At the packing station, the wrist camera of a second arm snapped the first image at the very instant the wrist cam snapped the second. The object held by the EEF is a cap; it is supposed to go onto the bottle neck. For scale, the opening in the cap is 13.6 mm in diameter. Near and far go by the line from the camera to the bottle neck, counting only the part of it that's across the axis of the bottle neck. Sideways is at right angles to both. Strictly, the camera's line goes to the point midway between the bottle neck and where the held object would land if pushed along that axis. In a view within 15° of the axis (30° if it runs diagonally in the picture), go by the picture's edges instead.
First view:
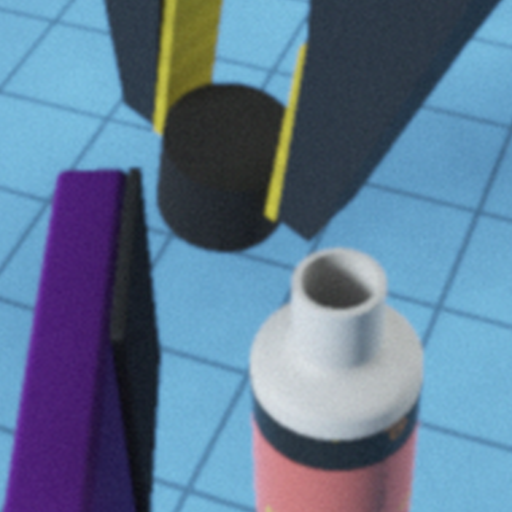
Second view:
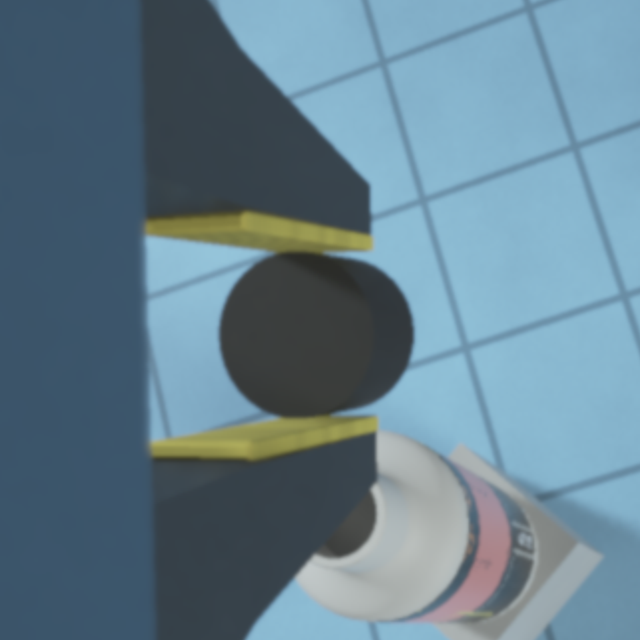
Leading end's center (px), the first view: x=221, y=199
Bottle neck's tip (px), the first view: x=339, y=281
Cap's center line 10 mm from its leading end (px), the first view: x=228, y=155
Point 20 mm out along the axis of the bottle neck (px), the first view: x=341, y=167
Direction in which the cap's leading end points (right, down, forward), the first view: [-0.12, 0.58, 0.81]
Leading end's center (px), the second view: x=342, y=333
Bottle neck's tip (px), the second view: x=334, y=513
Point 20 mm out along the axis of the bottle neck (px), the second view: x=275, y=497
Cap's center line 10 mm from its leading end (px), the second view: x=310, y=334
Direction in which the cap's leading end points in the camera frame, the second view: [0.32, -0.01, 0.95]
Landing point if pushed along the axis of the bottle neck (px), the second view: x=347, y=337
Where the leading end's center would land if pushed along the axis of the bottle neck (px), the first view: x=221, y=210
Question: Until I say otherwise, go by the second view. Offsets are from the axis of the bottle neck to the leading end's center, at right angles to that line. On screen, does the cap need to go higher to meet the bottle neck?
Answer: No
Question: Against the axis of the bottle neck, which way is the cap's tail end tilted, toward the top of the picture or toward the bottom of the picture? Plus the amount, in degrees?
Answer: 13.1° down
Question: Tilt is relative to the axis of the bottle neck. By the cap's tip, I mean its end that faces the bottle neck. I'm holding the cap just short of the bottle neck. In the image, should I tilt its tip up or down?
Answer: Down
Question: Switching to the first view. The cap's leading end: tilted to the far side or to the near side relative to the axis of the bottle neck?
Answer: Far side
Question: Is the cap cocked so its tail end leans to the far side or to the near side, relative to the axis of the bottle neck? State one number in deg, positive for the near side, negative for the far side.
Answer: 11.0
